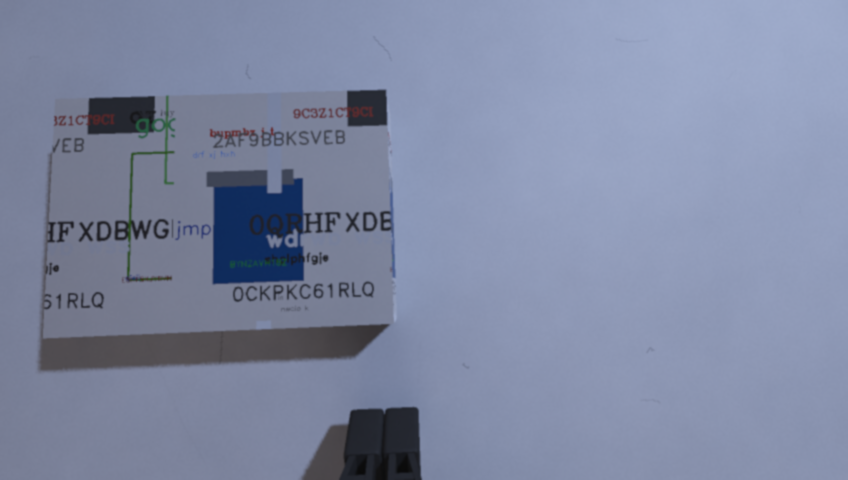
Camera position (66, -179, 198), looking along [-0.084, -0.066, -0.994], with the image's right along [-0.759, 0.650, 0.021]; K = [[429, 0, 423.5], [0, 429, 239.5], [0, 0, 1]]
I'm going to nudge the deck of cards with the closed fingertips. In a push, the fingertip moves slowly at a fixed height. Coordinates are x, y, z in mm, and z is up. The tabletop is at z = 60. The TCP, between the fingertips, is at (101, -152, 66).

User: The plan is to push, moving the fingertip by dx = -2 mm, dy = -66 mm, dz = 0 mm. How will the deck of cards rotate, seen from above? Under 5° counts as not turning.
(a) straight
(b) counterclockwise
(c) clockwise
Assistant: a
